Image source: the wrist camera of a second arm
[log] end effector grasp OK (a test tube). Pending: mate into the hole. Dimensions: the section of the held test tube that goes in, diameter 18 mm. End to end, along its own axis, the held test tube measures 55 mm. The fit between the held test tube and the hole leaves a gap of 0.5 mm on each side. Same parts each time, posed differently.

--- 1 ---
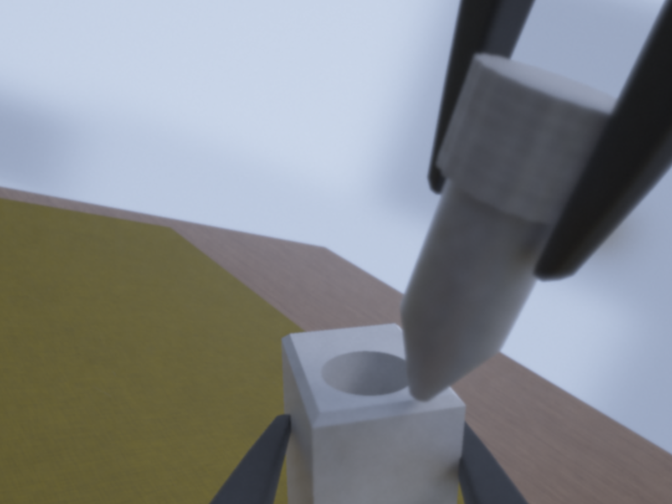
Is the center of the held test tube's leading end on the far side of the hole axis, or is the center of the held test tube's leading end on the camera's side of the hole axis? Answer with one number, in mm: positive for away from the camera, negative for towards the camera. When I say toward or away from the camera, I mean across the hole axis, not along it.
-11.7

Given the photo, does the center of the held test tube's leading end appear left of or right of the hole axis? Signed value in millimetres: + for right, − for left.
10.1

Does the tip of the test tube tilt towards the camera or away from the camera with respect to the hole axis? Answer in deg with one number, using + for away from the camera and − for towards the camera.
11

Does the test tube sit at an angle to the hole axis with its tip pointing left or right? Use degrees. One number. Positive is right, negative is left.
-15
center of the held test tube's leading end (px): (420, 392)

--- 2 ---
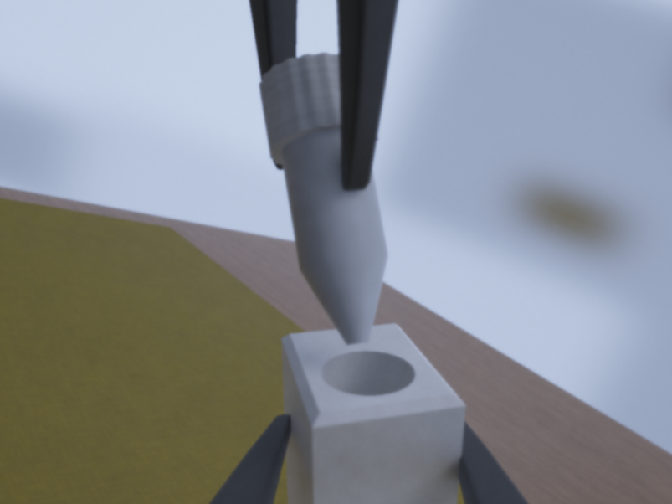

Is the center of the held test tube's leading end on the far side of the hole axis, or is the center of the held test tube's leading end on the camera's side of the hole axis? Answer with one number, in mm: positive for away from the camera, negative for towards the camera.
0.6

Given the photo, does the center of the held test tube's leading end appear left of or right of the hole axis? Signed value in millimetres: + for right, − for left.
-2.2

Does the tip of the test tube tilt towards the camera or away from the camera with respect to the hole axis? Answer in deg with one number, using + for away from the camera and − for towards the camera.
-27

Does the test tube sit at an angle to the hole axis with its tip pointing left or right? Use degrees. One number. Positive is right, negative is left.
11
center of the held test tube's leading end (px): (357, 343)

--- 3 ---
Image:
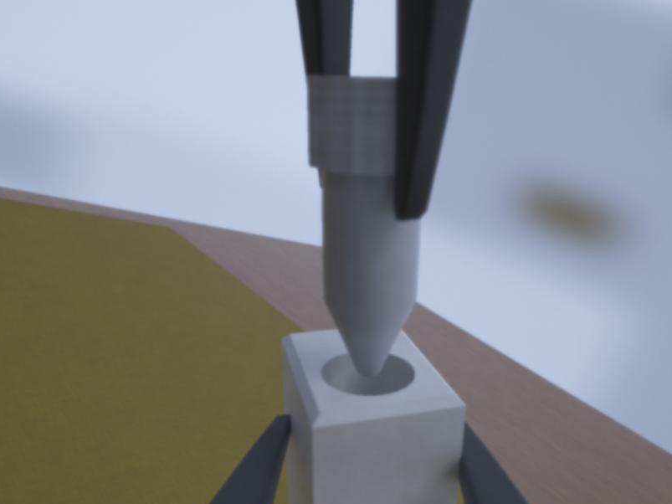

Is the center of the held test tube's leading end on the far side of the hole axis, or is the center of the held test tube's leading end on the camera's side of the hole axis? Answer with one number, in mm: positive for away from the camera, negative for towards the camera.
0.0

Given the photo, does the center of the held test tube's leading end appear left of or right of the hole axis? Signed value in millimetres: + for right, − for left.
0.0

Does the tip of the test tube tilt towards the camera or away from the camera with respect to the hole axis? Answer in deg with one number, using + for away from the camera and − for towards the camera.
0

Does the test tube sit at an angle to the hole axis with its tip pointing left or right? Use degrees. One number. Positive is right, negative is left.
0
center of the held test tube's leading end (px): (368, 371)

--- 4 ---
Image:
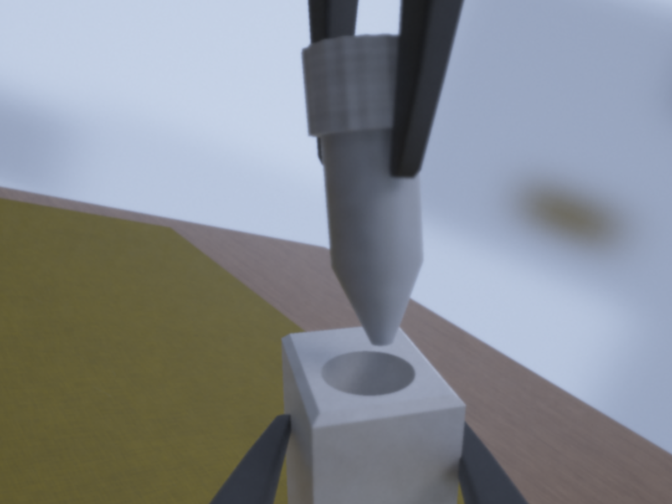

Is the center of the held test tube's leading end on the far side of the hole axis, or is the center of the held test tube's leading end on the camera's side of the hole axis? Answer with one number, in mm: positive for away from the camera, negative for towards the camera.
1.9

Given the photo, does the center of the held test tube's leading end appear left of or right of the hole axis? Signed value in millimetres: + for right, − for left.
2.6

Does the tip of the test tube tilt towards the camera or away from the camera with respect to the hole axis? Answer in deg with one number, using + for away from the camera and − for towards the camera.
-7

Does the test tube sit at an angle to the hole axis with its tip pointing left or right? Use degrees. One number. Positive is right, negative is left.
5
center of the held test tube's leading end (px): (382, 342)

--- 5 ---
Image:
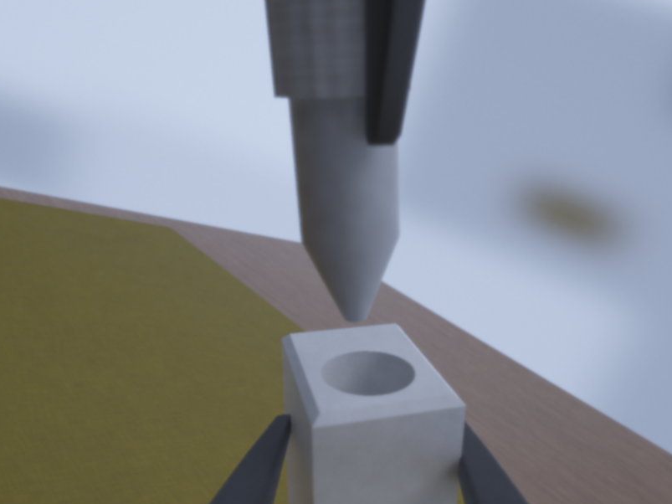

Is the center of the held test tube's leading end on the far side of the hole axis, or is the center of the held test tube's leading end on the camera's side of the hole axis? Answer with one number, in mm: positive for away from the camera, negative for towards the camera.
-0.5

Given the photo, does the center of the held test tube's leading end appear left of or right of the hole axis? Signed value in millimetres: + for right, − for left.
-2.8

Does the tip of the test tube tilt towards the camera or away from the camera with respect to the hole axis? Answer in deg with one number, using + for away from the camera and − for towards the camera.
2

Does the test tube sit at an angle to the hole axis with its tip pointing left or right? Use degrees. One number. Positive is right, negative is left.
3
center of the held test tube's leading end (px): (355, 317)

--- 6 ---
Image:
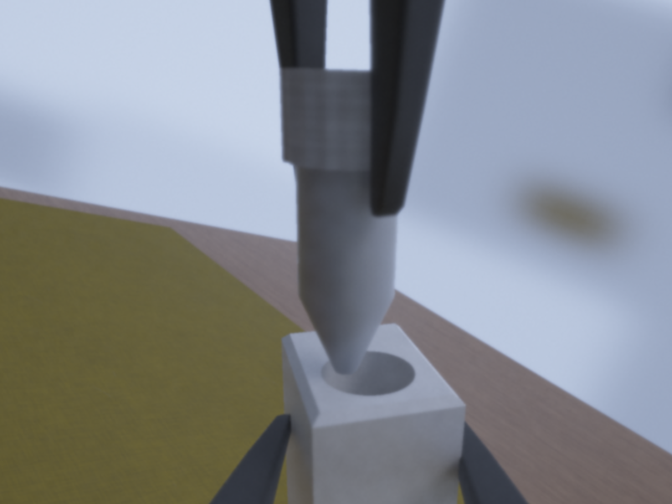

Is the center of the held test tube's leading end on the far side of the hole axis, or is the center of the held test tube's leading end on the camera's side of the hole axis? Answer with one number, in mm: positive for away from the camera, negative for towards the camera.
-1.2

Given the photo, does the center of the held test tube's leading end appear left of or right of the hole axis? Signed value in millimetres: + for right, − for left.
-4.6

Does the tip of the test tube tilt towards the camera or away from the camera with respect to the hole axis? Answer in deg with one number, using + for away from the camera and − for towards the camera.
1

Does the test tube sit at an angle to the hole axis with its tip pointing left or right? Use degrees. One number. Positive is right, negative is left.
0
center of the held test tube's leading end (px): (345, 369)

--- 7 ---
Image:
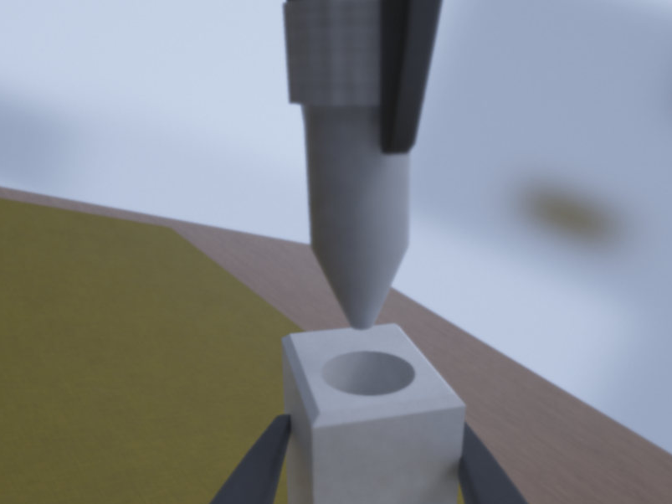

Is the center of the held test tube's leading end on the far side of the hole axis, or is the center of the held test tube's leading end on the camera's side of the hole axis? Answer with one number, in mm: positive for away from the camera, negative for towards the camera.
-1.2

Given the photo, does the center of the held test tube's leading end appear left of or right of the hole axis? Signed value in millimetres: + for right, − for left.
-1.5

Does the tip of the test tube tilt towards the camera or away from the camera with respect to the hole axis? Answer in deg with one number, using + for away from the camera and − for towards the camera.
1

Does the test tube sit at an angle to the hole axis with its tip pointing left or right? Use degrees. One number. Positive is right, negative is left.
2
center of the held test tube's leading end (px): (361, 325)

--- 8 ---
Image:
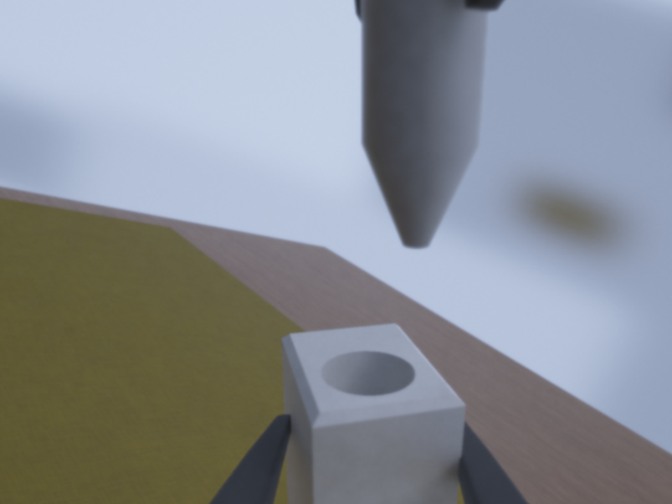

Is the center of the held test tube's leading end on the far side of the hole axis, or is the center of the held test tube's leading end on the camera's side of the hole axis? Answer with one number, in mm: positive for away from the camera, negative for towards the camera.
-10.3

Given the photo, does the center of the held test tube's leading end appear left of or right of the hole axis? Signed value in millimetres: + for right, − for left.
7.8

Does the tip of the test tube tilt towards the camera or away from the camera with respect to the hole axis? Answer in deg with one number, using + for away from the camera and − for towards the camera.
2

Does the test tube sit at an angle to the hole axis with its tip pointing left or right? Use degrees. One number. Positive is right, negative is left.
1
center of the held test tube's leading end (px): (415, 244)
